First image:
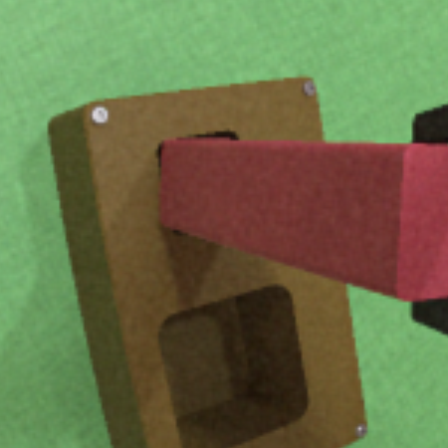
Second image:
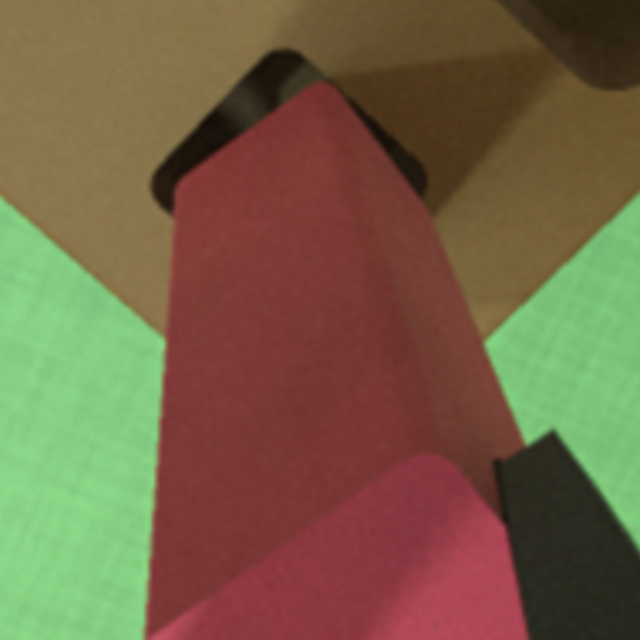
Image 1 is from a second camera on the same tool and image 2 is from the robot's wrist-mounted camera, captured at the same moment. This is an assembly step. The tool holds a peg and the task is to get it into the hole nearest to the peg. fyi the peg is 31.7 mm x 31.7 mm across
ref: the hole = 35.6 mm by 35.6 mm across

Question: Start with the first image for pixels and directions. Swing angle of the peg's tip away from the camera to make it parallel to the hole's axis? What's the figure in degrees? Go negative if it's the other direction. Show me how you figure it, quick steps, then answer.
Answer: If it were straight, the peg would be seen about 27° from end-on
It's seen about 24° from end-on
Its rear end leans 27 - 24 = 3° towards the camera, so its tip points away from the camera
Answer: -3
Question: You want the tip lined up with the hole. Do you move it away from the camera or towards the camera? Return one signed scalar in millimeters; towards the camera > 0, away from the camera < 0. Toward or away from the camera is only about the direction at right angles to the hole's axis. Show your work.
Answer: The first image: tip at [200, 183], hole at [205, 181]
The second image: tip at [304, 206], hole at [288, 184]
Let g be the gap along the axis, d the offset away from the first image's camera, and s the offset downward in the first image
s ≈ 0.5 mm
In the first image it looks -1.6 mm out along the axis: 0.47 g + 0.88 d = -1.6
In the second image it looks 3.1 mm out along the axis: 0.3 g - 0.6 d - 0.74 s = 3.1
Solving: g = 3.8 mm, d = -3.9 mm
Answer: -3.9
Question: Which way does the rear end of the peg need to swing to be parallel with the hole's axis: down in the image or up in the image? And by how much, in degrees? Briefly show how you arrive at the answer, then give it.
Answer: Tip at [200, 183]
50 mm back along its center line: [266, 193]
If it were straight, that would be at [275, 179]
The difference has a component of 13.4 px down in the image
At about 3.26 px/mm, that's 13.4 / 3.26 = 4.1 mm
Its rear end leans asin(4.1 / 50) = 5° that way, so its tip points up in the image
Answer: Up, 5°
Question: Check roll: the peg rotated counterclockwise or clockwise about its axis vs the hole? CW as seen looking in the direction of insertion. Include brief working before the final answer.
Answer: Across its tip, its midline runs from [199, 225] to [202, 140]
Matched to the hole, that would run from [206, 225] to [195, 140]
So it's rolled about 11° clockwise
Answer: Clockwise
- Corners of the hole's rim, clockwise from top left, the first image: [154, 141], [237, 128], [252, 218], [170, 237]
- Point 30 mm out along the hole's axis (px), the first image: [246, 179]
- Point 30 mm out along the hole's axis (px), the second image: [276, 243]
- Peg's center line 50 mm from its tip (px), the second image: [324, 320]
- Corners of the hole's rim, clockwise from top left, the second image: [282, 35], [440, 180], [294, 326], [137, 187]
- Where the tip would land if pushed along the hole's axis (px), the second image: [305, 199]
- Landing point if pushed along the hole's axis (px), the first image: [196, 183]
